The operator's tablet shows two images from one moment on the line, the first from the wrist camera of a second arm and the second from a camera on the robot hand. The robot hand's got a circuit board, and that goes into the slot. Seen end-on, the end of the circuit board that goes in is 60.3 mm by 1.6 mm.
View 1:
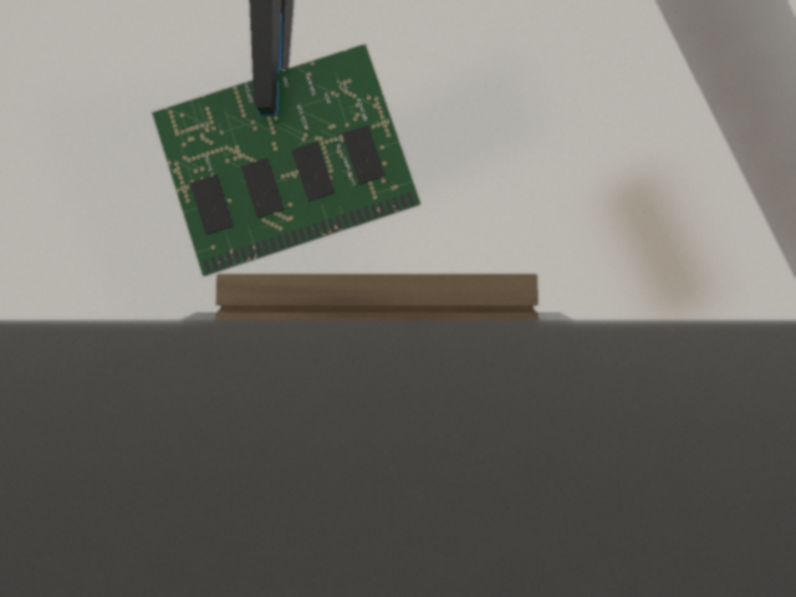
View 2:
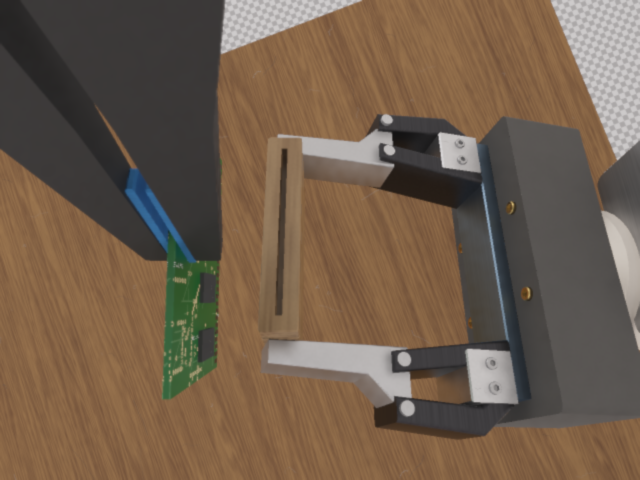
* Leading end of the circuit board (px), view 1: (312,240)
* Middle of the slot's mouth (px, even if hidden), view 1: (377,276)
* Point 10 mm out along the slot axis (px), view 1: (377,233)
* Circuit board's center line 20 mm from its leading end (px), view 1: (289,169)
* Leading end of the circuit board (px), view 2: (216,261)
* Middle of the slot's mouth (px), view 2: (281,225)
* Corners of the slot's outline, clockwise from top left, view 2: (281,149), (287,149), (282,313), (274,313)
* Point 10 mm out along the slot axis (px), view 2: (279,210)
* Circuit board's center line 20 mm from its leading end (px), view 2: (201,255)
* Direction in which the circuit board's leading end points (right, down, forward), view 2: [-0.01, 0.12, 0.99]
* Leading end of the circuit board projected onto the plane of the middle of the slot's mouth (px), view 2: (223,275)
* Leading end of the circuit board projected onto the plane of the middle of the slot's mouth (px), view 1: (312,284)

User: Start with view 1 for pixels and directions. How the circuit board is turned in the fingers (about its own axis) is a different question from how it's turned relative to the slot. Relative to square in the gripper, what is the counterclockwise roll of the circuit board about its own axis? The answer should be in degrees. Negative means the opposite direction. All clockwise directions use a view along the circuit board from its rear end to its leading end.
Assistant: 0

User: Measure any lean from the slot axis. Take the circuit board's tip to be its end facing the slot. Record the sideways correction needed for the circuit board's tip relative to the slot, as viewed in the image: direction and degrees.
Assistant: Left, 19°

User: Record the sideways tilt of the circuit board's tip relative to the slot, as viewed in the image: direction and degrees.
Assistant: Right, 19°

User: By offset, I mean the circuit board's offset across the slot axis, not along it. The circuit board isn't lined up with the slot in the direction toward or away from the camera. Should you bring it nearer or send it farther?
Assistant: Nearer

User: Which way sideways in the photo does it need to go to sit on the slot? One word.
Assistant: right

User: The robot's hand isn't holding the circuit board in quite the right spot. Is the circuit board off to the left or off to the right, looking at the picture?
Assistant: It's off to the left.

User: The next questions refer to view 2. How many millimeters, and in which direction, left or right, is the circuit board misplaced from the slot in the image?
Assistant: 22.2 mm, left

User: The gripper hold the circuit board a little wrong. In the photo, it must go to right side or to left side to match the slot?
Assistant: Right side
